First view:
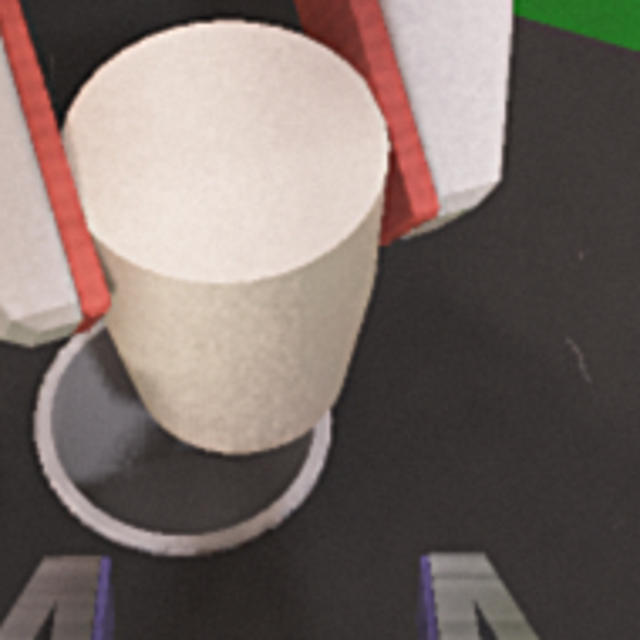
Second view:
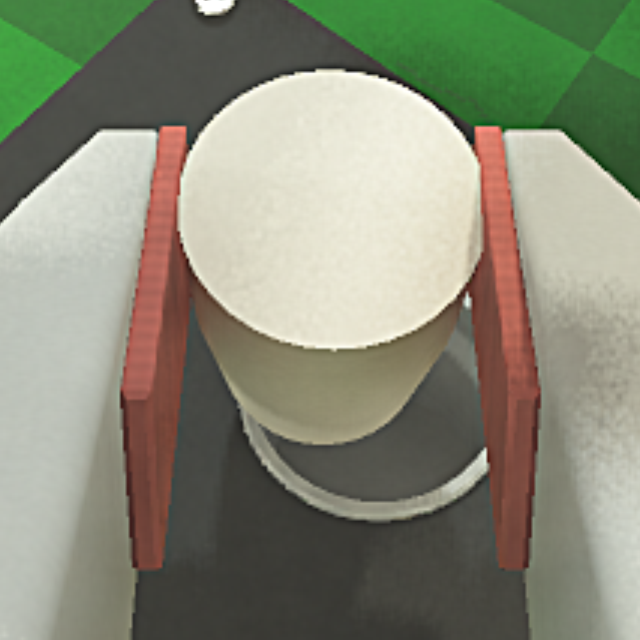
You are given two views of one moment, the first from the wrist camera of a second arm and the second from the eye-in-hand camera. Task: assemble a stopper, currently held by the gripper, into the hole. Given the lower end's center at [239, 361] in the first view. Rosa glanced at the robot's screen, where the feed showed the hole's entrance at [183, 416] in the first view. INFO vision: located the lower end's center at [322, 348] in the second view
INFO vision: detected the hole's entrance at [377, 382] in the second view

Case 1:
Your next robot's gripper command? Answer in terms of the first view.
Tilt the stopper's tail end 3 degrees to the right, pivoting on its lower end. Shift the stopper 5.2 mm to the left and 1.5 mm nearer to the camera. Then push it straight in.
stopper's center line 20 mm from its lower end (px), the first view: [230, 227]
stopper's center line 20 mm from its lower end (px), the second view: [328, 258]
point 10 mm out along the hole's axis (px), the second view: [379, 337]
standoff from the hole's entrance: 7.3 mm
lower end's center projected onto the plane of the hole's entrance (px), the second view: [322, 380]
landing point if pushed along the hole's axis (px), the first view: [239, 401]
